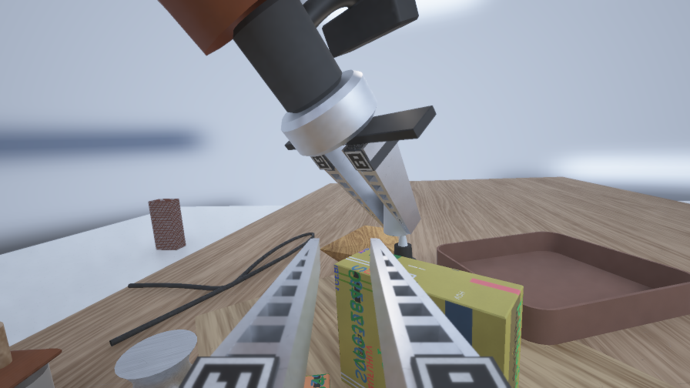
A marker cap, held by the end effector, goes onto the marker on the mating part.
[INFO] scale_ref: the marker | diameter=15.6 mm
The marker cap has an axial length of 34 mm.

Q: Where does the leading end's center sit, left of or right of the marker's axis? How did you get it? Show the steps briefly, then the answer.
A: Leading end at (396, 232), marker at (402, 234)
Gap along the axis ≈ 1.9 mm
Pushed straight on, it lands at (396, 234)
Its miss has a component of 6.1 px left
Scale that way ≈ 1.24 px/mm
Offset = 6.1 / 1.24 = 4.9 mm
Answer: Left
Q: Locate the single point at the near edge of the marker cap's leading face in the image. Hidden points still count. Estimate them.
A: (396, 236)
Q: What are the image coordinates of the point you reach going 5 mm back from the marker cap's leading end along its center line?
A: (396, 226)
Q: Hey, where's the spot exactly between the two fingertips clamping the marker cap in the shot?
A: (401, 223)
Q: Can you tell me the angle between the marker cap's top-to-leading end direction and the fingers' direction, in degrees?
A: 37°
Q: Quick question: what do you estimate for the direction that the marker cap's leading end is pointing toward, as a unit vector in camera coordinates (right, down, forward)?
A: [0.04, 0.98, 0.20]
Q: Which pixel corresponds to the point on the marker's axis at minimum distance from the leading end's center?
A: (402, 232)
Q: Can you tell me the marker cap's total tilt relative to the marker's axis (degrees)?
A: 3°
